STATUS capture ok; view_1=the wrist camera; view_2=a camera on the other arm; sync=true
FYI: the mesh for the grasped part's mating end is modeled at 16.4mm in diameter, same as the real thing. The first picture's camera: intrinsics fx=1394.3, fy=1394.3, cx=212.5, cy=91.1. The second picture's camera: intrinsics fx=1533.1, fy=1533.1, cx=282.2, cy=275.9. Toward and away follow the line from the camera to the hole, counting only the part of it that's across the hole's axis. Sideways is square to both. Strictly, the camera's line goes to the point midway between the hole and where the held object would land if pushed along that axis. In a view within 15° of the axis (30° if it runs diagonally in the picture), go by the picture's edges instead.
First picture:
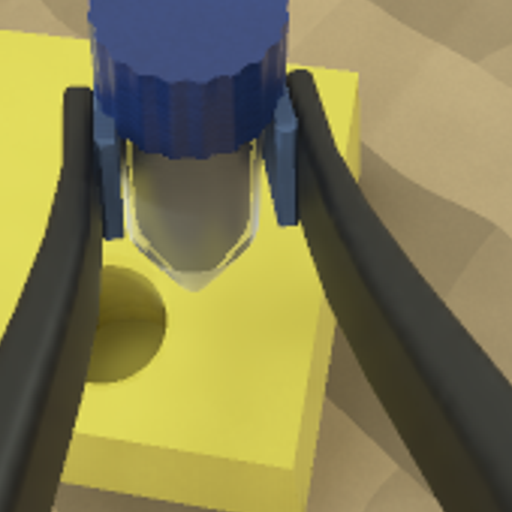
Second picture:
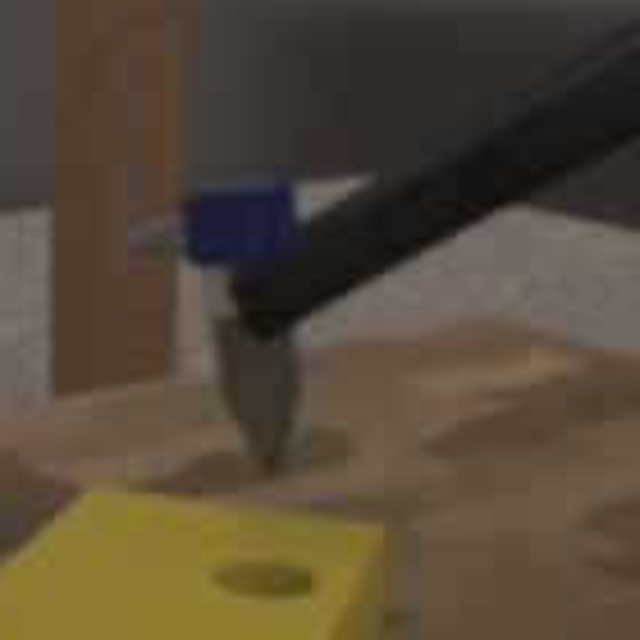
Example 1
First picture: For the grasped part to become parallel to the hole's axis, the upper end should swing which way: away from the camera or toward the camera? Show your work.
Bottom at (194, 278)
50 mm back along its center line: (188, 22)
If it were straight, that would be at (139, 92)
The difference has a component of 52.5 px away from the camera
At about 8.47 px/mm, that's 52.5 / 8.47 = 6.2 mm
Its upper end leans asin(6.2 / 50) = 7° that way, so its bottom points toward the camera
Answer: Toward
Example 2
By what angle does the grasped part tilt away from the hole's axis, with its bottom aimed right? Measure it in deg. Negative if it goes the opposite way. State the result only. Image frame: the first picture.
-9
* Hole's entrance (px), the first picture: (104, 320)
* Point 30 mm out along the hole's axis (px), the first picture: (63, 235)
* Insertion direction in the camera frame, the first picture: [0.10, 0.49, 0.87]
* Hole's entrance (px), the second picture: (266, 574)
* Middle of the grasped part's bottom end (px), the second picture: (272, 474)
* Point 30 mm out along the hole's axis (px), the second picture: (274, 411)
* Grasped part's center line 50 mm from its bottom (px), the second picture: (238, 203)
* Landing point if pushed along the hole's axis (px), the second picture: (269, 542)
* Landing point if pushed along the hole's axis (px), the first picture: (204, 314)
